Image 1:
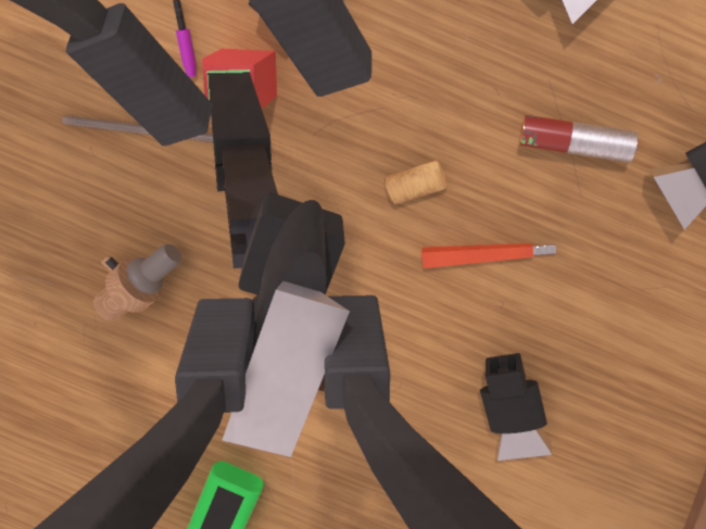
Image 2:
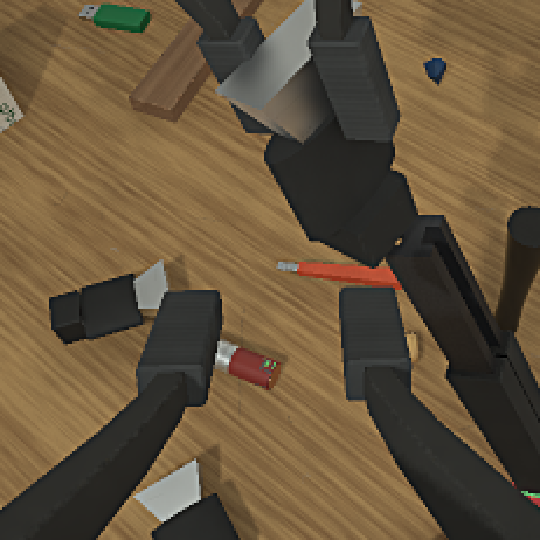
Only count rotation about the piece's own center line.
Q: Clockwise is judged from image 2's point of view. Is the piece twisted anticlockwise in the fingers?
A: No
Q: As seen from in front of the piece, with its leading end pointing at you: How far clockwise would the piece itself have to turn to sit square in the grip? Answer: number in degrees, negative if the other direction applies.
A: 19.7
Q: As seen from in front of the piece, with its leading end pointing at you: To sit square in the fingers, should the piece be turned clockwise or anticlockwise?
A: Clockwise
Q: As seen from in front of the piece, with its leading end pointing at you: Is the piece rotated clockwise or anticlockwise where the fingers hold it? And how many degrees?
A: Anticlockwise, 19.7°
